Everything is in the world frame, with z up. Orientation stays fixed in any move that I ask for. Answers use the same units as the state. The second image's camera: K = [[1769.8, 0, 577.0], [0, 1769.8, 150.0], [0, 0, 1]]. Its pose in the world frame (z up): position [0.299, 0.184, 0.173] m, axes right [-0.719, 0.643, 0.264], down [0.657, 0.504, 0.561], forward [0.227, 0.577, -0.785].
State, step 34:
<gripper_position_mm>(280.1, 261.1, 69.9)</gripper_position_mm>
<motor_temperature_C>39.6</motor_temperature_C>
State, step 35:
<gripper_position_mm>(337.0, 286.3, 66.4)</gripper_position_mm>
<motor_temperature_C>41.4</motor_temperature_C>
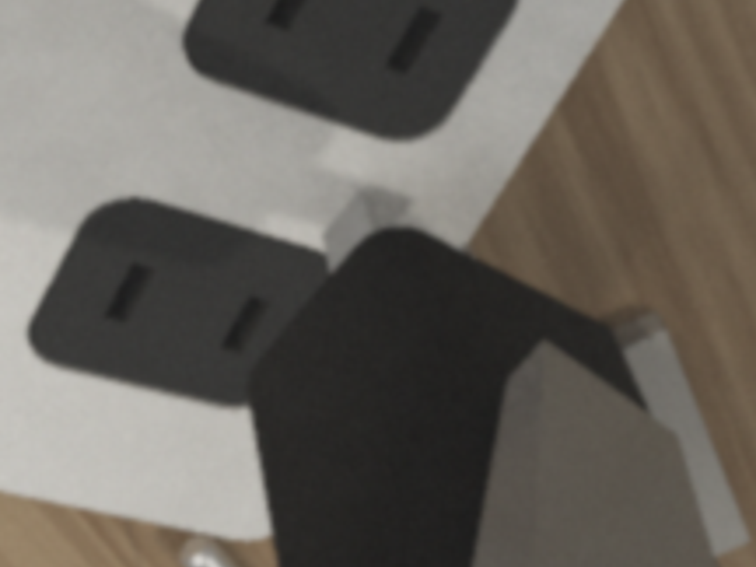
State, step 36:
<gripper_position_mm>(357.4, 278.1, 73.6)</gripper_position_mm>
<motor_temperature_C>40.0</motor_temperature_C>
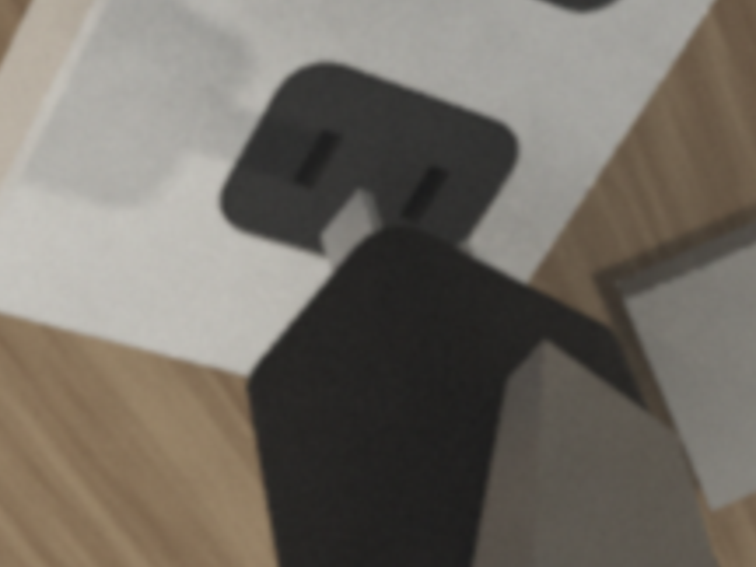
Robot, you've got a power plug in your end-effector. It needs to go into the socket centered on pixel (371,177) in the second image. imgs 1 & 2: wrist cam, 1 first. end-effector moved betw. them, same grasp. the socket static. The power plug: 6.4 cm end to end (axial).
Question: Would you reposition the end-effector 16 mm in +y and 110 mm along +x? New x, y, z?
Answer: (467.4, 294.1, 73.6)
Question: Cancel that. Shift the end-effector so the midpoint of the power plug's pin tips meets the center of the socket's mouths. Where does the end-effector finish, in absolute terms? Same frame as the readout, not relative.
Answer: (358.5, 278.6, 61.3)
